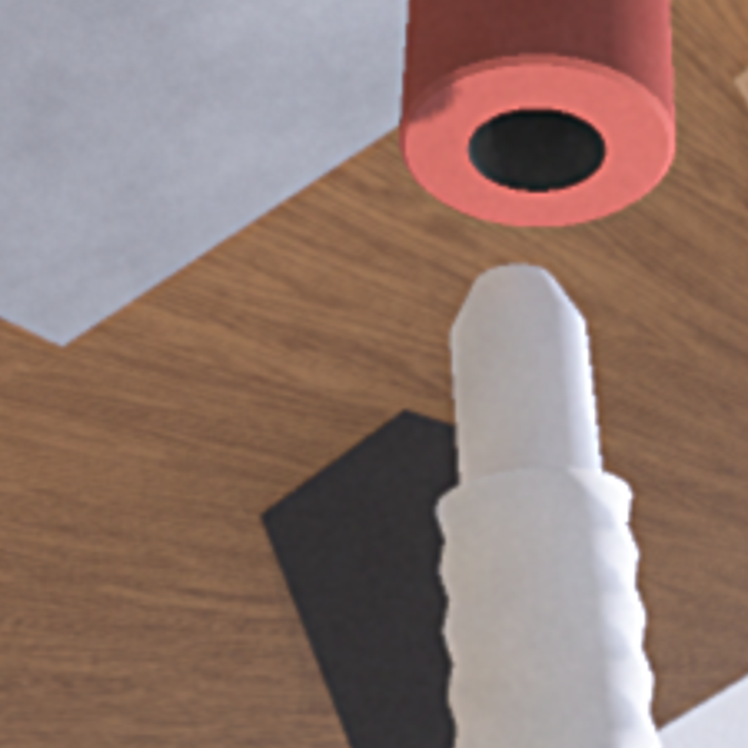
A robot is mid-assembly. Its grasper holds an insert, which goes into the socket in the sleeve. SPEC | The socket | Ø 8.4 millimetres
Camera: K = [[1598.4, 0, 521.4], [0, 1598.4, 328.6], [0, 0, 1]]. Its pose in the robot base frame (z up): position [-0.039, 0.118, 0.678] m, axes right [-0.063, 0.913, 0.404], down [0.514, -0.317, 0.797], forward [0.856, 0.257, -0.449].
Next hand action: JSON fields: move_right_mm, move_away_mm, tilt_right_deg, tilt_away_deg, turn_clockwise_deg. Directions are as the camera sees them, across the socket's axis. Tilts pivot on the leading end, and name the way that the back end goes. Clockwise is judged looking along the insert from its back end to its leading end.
{"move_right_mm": 1.2, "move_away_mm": 2.3, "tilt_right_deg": -6, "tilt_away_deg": -4, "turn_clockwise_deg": 0}
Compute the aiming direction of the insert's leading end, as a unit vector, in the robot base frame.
[-0.06, 0.32, -0.94]
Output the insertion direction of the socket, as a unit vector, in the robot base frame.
[0.00, 0.42, -0.91]
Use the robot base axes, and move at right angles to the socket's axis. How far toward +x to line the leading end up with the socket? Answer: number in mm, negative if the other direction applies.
2.2
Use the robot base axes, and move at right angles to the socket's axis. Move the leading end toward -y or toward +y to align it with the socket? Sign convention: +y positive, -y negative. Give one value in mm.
1.2
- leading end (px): (513, 284)
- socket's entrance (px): (536, 151)
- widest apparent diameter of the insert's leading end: 79 px
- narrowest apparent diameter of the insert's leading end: 38 px
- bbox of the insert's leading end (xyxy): [473, 264, 552, 302]
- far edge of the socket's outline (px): (535, 192)
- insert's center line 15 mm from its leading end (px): (536, 538)
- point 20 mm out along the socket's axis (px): (532, 447)
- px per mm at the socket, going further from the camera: 10.1
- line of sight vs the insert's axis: 61.2°
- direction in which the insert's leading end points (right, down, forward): [-0.08, -0.89, 0.46]
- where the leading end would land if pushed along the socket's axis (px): (516, 127)
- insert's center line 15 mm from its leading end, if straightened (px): (507, 532)
